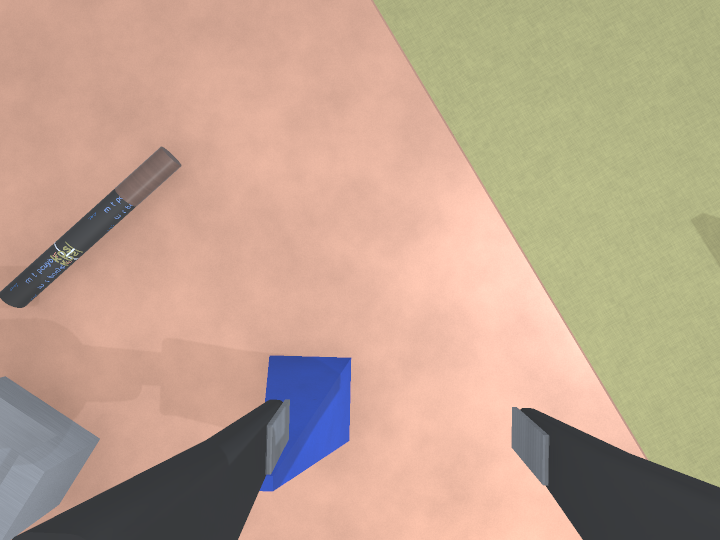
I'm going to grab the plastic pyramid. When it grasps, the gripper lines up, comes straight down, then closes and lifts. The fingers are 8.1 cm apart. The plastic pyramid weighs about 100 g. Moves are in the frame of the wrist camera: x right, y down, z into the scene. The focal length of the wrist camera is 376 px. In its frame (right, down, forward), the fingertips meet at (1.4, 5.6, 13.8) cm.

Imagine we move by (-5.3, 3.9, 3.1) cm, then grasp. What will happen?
It's held firmly, and lifts cleanly.
